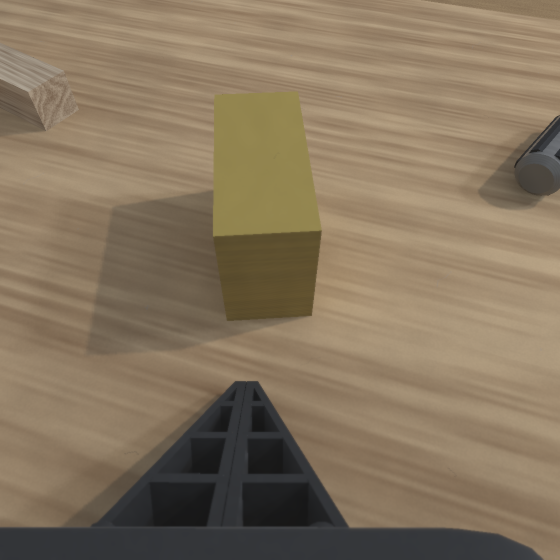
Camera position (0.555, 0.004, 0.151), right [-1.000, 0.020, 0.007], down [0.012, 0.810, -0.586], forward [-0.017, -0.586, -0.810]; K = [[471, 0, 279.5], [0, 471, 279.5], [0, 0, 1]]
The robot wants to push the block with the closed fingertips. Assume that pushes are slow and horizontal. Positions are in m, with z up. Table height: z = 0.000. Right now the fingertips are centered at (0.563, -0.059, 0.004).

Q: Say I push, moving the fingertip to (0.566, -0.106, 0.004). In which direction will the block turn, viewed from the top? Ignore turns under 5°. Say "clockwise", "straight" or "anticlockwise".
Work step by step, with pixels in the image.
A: The push goes from (246, 388) to (241, 274).
In the image, it goes mostly up.
The center of mass is at (262, 204). Projected to the push's height, it's at (263, 239).
The push's line passes left of the center of mass.
Pushing up, left of the center of mass, turns it clockwise.
Answer: clockwise

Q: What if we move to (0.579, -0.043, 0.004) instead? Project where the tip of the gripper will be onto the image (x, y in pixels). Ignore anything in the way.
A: (196, 436)
